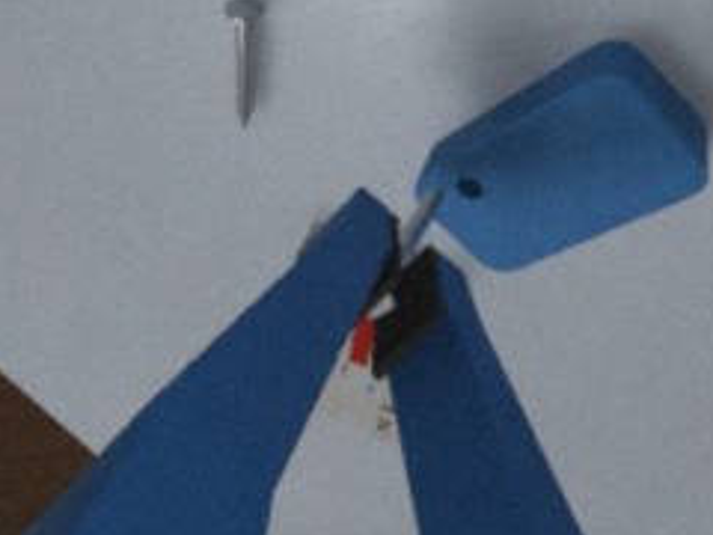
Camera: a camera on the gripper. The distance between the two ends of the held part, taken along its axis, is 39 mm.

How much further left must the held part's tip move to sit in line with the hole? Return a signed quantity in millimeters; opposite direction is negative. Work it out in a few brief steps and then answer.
Tip at [443, 184], hole at [469, 188]
Gap along the axis ≈ 1.2 mm
Pushed straight in, it lands at [444, 181]
Its miss has a component of 26.4 px left
Scale that way ≈ 4.27 px/mm
Offset = 26.4 / 4.27 = 6.2 mm
=> -6.2

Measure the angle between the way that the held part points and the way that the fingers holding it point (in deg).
30 degrees

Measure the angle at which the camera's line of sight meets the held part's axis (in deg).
42 degrees

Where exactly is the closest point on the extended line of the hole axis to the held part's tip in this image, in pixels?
[468, 192]

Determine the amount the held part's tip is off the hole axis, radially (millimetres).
6.2 mm
